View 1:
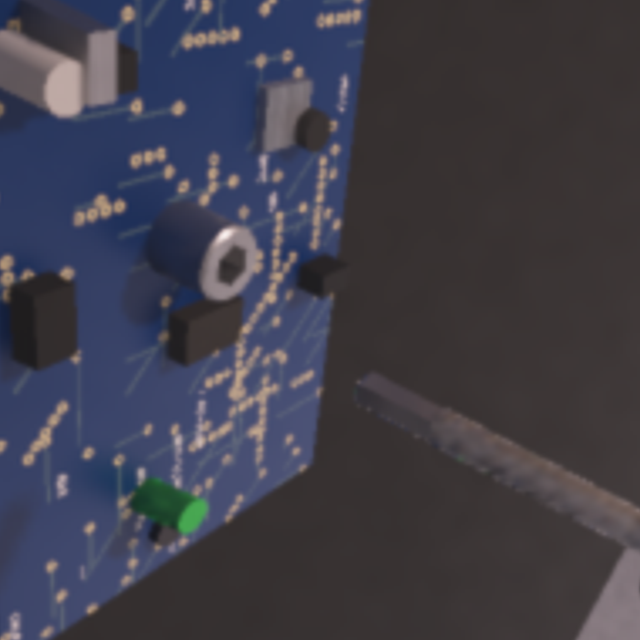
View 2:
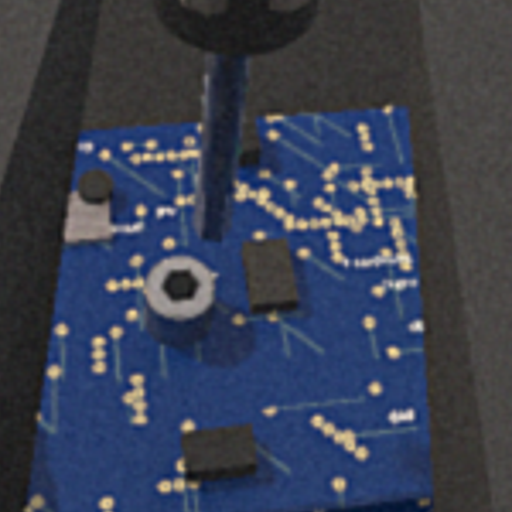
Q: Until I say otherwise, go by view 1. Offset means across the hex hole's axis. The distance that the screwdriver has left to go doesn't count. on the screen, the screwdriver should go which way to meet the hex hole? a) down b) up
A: b
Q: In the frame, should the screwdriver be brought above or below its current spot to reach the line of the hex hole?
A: Above
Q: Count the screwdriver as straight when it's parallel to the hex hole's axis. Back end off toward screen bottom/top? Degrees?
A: Toward screen bottom, 2°
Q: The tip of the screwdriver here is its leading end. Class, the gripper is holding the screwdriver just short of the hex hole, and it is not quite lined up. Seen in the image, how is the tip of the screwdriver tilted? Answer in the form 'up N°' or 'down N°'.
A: up 2°
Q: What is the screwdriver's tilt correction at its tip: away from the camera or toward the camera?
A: The tip needs 2° toward the camera.
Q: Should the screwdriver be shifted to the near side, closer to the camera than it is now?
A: No
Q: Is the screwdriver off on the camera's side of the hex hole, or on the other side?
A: the camera's side
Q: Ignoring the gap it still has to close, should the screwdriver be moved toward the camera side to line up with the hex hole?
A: No
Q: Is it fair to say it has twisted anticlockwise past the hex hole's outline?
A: No
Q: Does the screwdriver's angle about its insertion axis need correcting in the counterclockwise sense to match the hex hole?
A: Yes.
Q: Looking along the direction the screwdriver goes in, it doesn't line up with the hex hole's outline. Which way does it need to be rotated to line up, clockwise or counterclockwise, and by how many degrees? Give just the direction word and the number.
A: counterclockwise 10
